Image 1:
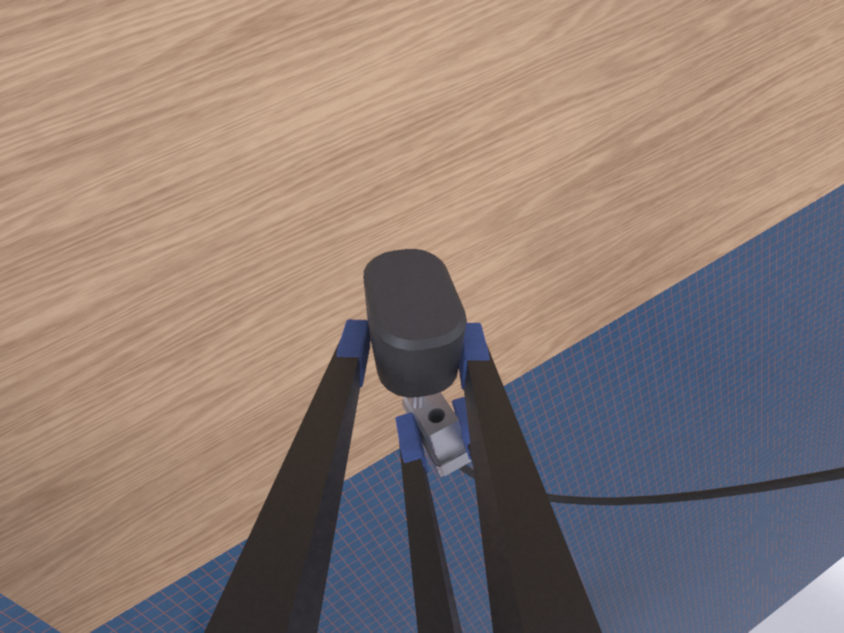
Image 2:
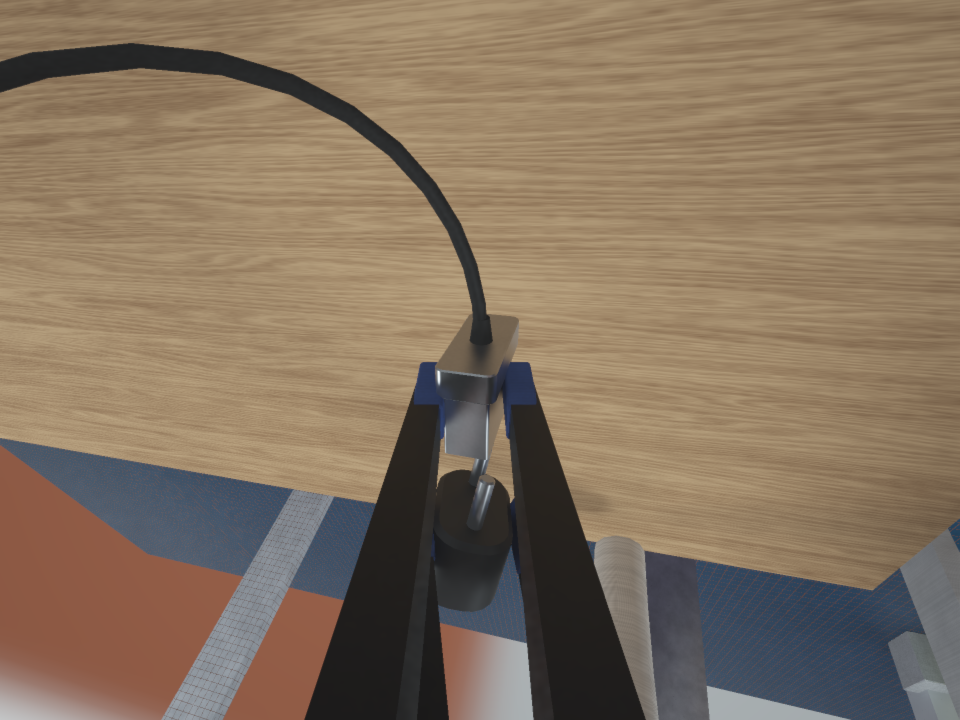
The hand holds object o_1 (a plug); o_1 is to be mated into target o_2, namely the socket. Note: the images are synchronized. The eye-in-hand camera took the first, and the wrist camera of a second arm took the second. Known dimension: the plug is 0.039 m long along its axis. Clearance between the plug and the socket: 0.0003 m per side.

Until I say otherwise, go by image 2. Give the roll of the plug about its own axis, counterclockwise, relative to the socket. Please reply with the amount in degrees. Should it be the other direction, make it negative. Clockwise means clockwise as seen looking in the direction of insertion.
-12

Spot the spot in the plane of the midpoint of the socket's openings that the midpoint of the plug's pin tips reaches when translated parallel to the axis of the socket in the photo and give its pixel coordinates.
(488, 423)

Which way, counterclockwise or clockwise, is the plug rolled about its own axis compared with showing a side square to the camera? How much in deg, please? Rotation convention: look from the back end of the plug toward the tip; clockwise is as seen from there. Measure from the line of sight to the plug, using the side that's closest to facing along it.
clockwise, 9°

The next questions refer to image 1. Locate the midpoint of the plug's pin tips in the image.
(410, 377)

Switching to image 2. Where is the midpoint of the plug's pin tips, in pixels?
(487, 458)

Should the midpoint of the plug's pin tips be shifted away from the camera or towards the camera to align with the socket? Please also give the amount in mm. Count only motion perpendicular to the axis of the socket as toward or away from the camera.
away, 1.0 mm

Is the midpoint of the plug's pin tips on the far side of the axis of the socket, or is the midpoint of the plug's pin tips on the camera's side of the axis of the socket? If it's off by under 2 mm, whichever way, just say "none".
none

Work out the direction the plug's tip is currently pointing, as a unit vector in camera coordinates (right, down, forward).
[0.22, -0.91, -0.34]

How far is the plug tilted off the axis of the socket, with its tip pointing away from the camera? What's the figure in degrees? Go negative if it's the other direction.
+8

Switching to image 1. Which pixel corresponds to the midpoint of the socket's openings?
(424, 395)

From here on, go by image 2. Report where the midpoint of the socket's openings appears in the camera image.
(480, 420)

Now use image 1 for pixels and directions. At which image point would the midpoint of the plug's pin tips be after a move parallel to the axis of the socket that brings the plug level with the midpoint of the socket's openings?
(418, 399)

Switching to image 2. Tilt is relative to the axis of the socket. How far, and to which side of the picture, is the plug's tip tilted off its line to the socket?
12° to the right

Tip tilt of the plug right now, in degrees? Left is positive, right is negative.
-12°

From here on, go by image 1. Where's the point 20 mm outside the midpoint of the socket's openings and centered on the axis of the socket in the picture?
(410, 356)

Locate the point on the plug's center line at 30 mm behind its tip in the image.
(412, 312)

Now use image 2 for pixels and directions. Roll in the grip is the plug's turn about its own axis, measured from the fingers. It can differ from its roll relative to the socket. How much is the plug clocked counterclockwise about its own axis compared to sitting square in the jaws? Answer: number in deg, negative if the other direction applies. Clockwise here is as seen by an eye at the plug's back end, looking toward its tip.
+14

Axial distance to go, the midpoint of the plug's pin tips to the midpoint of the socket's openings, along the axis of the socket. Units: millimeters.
12.0 mm

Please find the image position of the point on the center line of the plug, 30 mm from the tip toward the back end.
(463, 542)
